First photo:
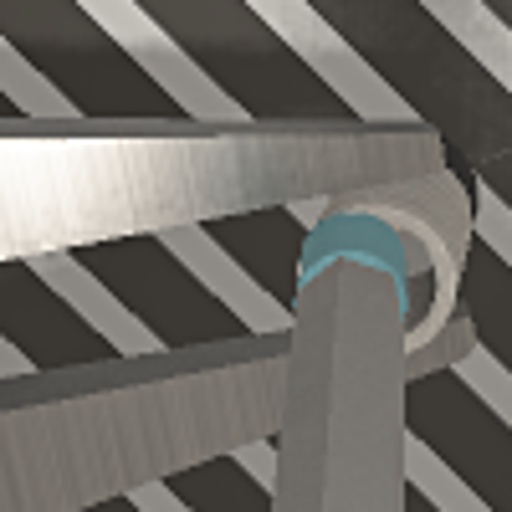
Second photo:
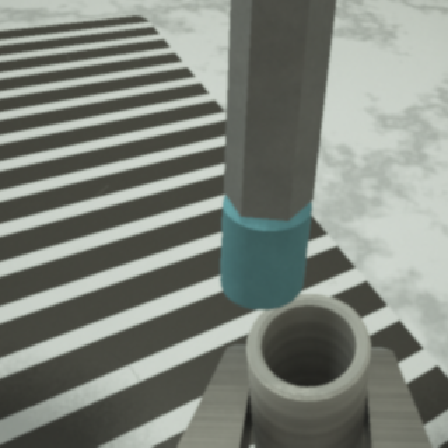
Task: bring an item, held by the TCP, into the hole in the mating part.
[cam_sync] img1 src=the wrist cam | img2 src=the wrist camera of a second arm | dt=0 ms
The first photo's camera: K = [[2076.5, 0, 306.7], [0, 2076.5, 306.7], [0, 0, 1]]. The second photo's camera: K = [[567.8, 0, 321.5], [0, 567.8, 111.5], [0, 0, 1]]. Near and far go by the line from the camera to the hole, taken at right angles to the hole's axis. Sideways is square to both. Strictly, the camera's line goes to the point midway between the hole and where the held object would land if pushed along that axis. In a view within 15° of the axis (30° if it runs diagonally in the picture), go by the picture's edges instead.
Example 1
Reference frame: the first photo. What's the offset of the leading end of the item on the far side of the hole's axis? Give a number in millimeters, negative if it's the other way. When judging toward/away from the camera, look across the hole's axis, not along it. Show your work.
The first photo: leading end at (353, 257), hole at (375, 284)
The second photo: leading end at (261, 285), hole at (308, 340)
Let g be the gap along the axis, d the offset away from the first photo's camera, and s the offset to the right in the first photo
s ≈ -3.0 mm
In the first photo it looks -1.7 mm out along the axis: 0.31 g + 0.95 d + 0.02 s = -1.7
In the second photo it looks 6.2 mm out along the axis: 0.6 g - 0.44 d + 0.66 s = 6.2
Solving: g = 10.0 mm, d = -5.0 mm
Final answer: -5.0

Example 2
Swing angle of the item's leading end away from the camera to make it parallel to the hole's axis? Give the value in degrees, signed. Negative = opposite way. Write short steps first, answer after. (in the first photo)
Leading end at (353, 257)
30 mm back along its center line: (346, 383)
If it were straight, that would be at (307, 358)
The difference has a component of 8.7 px away from the camera
At about 11.52 px/mm, that's 8.7 / 11.52 = 0.8 mm
Its tail end leans asin(0.8 / 30) = 2° that way, so its leading end points towards the camera
Final answer: 2

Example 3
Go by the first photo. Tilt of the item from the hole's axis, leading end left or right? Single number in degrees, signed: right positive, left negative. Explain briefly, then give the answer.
Leading end at (353, 257)
30 mm back along its center line: (346, 383)
If it were straight, that would be at (307, 358)
The difference has a component of 45.7 px right
At about 12.32 px/mm, that's 45.7 / 12.32 = 3.7 mm
Its tail end leans asin(3.7 / 30) = 7° that way, so its leading end points left
Final answer: -7
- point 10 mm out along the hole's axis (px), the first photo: (363, 315)
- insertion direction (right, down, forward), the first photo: [0.14, -0.30, 0.94]
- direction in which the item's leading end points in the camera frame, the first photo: [0.04, -0.36, 0.93]
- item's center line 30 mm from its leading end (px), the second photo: (279, 51)
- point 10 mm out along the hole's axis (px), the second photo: (309, 286)
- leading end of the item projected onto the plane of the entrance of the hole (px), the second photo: (264, 338)
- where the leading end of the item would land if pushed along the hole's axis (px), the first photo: (365, 230)

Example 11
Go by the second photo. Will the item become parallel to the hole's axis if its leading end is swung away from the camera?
yes

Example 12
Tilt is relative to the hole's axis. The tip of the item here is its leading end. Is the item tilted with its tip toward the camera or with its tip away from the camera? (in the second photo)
It's tilted 5° with its tip toward the camera.
